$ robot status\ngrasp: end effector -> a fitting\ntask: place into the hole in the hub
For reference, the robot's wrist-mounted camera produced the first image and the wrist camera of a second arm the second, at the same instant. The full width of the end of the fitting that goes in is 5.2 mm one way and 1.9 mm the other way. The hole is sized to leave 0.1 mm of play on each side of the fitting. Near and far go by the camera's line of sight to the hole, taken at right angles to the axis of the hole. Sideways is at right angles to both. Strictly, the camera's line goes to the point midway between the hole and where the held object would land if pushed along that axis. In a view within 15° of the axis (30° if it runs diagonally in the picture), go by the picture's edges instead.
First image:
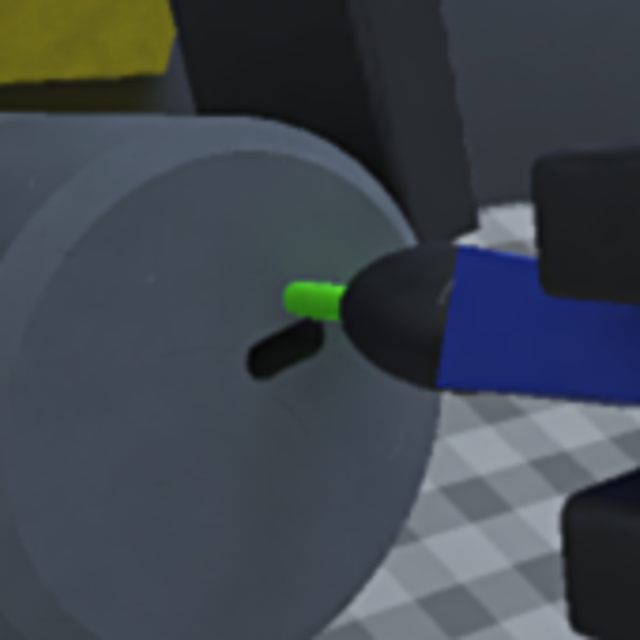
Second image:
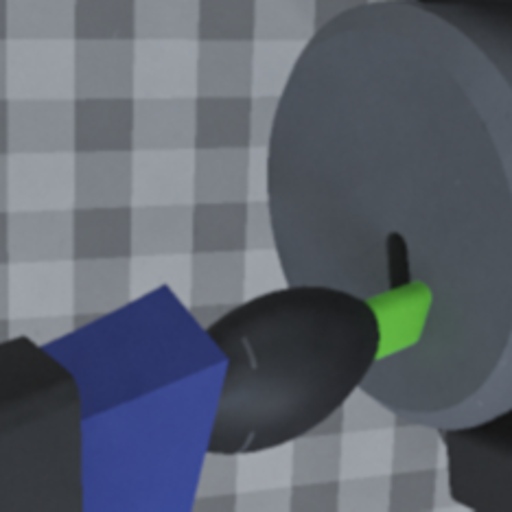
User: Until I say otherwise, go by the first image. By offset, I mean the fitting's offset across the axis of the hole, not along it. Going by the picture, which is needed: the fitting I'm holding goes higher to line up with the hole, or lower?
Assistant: lower

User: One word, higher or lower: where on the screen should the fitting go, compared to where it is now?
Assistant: lower

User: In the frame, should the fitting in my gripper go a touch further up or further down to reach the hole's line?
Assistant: down

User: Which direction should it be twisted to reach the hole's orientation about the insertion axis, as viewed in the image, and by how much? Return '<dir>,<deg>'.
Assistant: counterclockwise,29.5

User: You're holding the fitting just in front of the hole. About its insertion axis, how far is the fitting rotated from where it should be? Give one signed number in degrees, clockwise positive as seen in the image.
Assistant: +29.5°

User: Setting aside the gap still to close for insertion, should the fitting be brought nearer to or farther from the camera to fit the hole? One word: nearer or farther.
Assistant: nearer
